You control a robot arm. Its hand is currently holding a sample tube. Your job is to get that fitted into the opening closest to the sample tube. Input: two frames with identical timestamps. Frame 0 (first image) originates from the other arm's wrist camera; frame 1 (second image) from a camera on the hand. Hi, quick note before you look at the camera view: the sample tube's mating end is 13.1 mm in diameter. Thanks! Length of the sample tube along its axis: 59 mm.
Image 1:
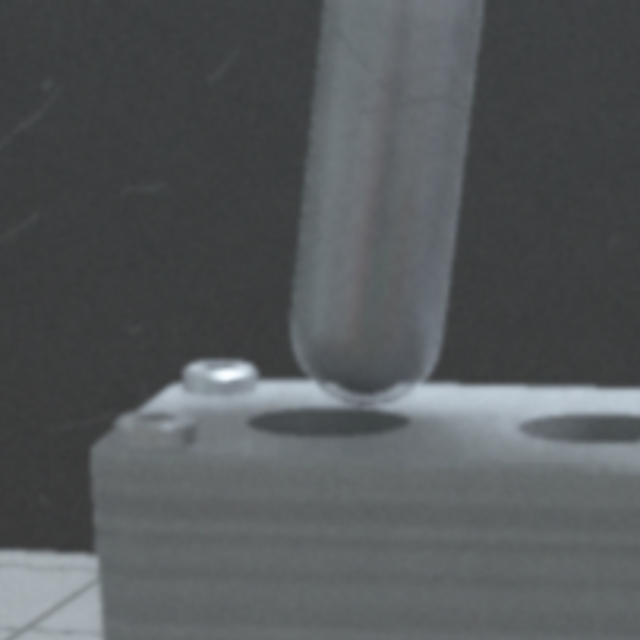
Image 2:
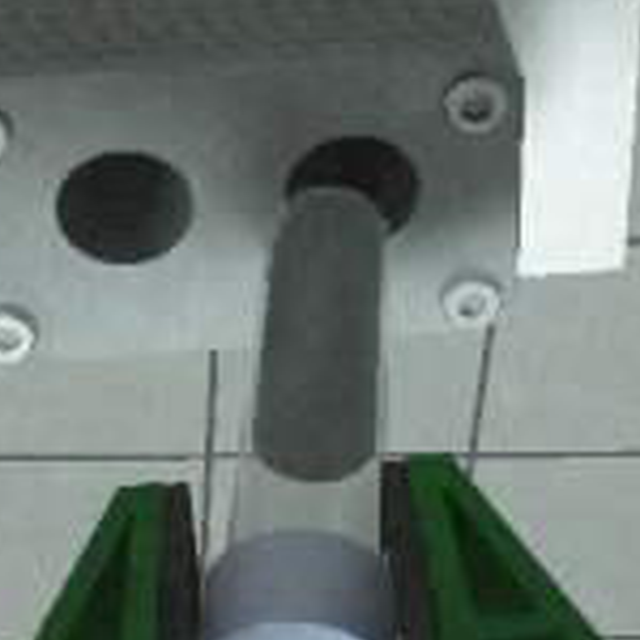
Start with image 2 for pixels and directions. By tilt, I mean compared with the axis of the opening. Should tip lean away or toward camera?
away

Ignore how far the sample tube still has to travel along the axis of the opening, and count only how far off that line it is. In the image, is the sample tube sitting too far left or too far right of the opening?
Left

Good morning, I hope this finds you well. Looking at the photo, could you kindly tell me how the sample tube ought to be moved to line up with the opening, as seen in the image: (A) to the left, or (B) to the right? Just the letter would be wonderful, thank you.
B

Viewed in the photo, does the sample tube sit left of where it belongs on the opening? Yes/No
Yes

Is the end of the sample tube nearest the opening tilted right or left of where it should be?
right

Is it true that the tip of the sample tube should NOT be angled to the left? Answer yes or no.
no

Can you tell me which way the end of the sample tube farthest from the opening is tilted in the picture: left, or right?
Left
